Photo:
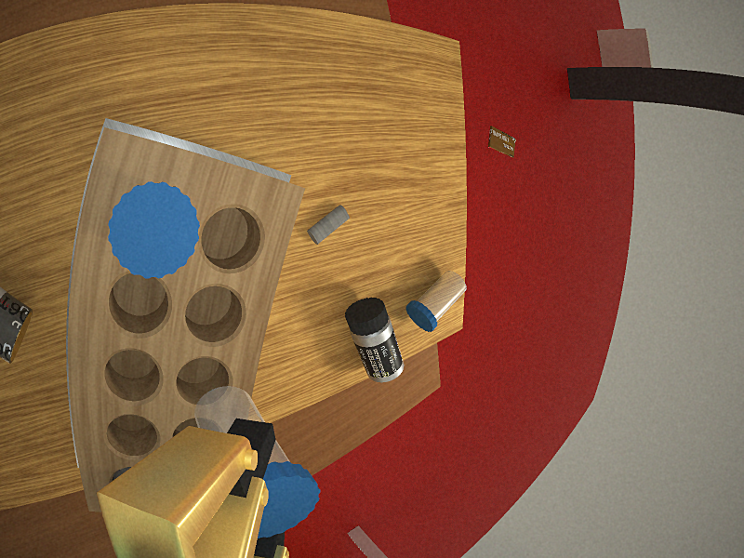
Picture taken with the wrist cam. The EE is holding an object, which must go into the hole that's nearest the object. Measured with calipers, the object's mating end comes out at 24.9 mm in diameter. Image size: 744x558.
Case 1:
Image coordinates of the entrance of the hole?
(203,384)

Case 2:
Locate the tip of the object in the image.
(223,410)

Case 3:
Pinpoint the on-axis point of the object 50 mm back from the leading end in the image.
(272,506)

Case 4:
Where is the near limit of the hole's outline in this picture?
(194,361)

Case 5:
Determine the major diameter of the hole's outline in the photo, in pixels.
53 px

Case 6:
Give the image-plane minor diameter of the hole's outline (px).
47 px

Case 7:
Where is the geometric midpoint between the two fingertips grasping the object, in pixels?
(265,467)

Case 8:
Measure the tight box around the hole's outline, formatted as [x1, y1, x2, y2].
[176, 359, 229, 406]

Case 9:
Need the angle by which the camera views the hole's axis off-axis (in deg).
33°

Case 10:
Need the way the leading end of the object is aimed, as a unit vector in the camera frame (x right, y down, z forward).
[-0.59, -0.30, 0.75]

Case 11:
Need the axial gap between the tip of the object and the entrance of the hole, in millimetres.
30.1 mm

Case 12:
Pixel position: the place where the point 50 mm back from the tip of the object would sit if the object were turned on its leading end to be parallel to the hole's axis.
(271,502)

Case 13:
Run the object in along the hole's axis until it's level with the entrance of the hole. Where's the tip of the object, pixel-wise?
(208,373)

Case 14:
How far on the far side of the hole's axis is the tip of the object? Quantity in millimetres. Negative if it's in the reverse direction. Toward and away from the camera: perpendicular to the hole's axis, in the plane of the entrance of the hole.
-4.6

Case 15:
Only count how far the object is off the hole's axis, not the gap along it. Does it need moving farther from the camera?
Yes.

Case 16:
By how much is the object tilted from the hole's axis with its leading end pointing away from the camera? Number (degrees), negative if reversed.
-3

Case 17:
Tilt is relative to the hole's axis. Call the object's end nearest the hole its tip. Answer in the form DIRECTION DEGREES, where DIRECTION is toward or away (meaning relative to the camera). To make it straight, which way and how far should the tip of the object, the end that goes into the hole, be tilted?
away 3
